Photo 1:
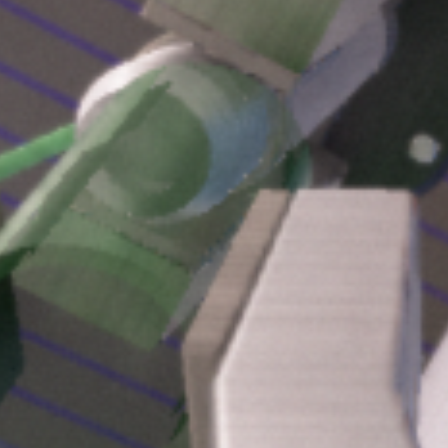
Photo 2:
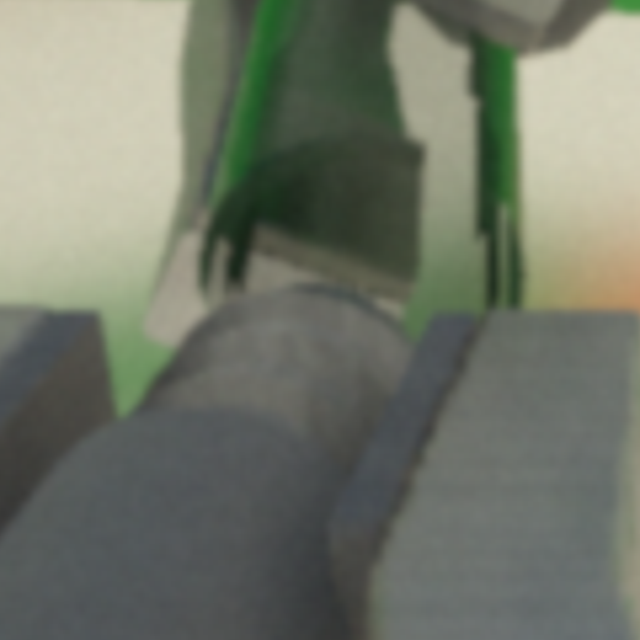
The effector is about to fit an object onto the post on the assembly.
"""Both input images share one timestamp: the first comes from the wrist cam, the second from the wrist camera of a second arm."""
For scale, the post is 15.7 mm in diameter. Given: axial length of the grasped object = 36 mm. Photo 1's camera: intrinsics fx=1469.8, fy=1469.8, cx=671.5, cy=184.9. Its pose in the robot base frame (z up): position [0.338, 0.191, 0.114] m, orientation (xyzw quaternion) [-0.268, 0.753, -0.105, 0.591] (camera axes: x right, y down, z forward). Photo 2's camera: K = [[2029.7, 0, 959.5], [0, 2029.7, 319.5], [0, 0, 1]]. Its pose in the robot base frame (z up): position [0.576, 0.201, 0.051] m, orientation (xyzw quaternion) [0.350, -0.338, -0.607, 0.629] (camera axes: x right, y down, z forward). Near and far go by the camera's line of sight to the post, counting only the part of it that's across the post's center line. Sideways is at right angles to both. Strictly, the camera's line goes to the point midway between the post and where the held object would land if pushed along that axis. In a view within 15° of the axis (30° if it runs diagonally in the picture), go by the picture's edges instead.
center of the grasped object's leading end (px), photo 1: [204, 162]
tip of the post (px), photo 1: [143, 152]
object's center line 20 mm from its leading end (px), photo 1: [142, 262]
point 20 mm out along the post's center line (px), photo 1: [65, 202]
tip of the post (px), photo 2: [323, 376]
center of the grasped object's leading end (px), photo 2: [364, 281]
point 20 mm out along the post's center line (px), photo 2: [395, 249]
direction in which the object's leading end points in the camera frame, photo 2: [0.20, 0.50, -0.84]
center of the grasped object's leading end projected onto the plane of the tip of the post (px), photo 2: [357, 294]
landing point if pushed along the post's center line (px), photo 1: [209, 157]
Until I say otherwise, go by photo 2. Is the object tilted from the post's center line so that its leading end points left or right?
right
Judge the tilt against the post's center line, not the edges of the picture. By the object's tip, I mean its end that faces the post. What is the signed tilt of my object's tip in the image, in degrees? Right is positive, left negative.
11°
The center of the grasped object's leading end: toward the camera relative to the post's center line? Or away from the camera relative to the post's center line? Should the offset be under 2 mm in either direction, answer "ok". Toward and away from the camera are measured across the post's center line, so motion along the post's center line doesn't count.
toward
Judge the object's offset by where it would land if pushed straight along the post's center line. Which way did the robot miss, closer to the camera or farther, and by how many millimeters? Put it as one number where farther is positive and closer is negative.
-5.9 mm
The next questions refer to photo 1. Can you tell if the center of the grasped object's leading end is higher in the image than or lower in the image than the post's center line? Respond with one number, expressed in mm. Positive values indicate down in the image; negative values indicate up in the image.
0.5
